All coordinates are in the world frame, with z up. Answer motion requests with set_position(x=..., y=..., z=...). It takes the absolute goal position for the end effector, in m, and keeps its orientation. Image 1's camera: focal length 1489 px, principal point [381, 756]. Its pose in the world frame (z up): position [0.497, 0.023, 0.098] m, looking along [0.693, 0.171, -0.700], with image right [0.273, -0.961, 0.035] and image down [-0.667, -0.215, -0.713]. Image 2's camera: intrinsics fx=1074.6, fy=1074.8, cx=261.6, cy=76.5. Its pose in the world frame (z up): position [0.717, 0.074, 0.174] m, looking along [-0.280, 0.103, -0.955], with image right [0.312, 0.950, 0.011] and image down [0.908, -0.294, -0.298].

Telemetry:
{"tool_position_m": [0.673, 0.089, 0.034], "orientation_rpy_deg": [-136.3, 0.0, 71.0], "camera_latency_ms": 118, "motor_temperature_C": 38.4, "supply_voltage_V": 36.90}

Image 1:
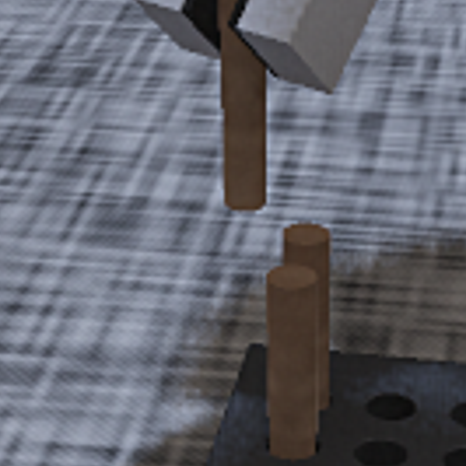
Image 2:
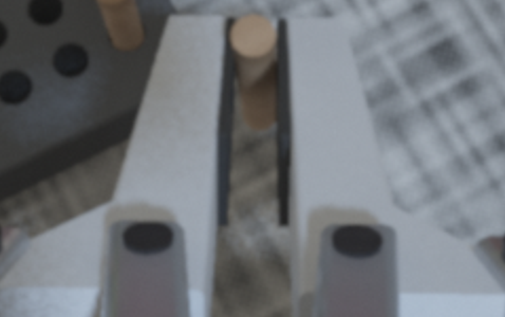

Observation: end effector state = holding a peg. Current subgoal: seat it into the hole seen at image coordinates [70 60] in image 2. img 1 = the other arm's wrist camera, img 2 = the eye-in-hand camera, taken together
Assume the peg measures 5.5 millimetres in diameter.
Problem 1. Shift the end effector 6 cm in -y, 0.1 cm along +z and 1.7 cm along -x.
set_position(x=0.656, y=0.029, z=0.035)
